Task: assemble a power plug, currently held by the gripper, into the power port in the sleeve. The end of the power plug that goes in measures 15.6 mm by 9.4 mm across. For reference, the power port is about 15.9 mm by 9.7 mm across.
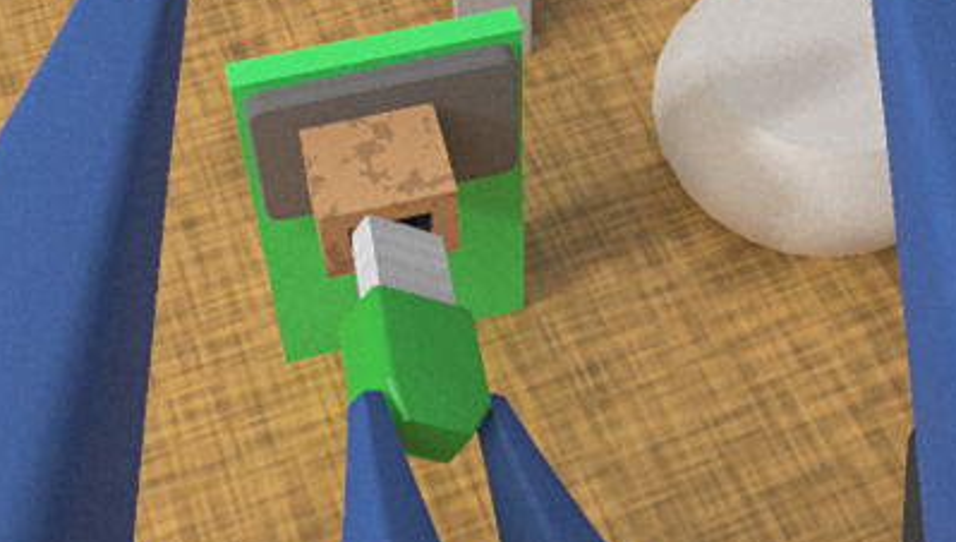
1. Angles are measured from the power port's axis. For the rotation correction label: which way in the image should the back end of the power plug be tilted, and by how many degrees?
Right, 3°
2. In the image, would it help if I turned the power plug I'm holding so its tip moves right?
No
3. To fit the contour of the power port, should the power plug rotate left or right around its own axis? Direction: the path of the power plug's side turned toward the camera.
left
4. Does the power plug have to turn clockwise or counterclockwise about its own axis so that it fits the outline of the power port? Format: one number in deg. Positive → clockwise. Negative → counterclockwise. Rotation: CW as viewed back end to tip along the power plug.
-36
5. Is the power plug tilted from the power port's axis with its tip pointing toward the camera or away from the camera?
away
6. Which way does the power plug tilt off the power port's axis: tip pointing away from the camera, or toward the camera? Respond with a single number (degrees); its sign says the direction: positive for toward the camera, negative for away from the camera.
-8
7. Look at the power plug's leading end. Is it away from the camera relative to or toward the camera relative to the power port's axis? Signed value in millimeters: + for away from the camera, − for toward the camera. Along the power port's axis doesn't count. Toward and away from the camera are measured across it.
-12.3
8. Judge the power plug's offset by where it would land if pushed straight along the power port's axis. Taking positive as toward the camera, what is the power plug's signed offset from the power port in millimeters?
+12.3 mm
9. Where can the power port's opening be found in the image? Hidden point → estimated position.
(391, 235)
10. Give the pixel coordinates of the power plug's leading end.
(392, 241)
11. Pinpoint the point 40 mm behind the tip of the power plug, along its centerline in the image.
(424, 424)
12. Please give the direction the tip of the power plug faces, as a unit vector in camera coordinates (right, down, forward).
[-0.19, -0.64, 0.74]
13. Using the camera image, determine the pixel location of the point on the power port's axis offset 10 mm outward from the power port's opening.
(402, 278)
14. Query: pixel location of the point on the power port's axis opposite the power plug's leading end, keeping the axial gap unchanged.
(402, 276)
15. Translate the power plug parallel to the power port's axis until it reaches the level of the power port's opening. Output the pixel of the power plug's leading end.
(381, 198)
